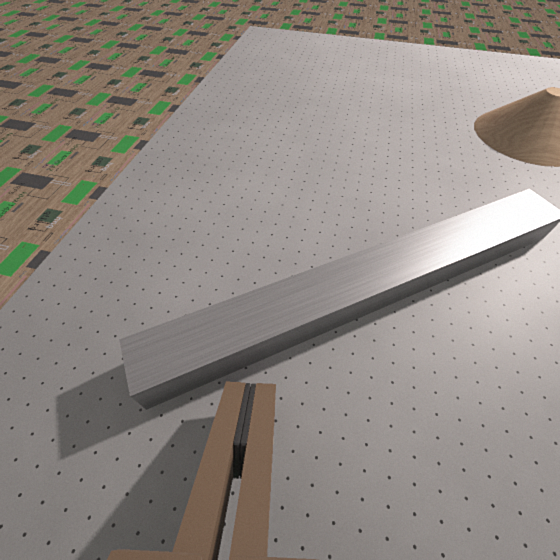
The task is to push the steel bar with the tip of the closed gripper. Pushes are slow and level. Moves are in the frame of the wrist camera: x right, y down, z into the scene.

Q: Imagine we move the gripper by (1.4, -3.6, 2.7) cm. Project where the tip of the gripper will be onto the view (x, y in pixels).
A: (287, 296)

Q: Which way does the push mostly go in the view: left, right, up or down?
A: up

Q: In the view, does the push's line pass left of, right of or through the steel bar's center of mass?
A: Left of it

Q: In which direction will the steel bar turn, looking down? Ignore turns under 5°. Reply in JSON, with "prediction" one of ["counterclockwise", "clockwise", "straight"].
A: {"prediction": "clockwise"}
